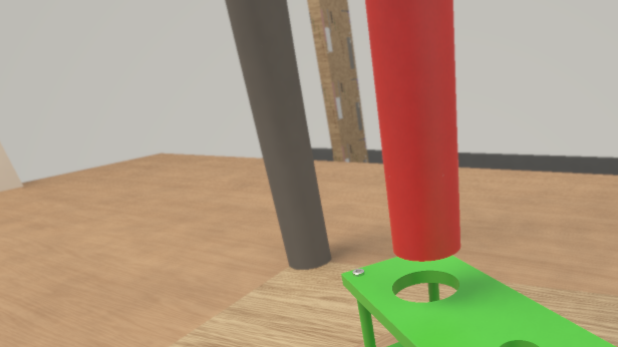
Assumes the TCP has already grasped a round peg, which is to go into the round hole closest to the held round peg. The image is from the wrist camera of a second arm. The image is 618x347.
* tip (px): [426, 247]
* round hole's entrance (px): [425, 285]
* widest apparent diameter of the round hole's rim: 68 px
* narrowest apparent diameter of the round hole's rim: 32 px
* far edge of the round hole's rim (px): [424, 270]
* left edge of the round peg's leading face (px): [393, 249]
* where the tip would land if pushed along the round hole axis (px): [430, 296]
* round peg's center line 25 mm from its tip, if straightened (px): [421, 171]
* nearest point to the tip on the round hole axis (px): [422, 237]
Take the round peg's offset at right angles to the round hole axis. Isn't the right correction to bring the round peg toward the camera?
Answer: No
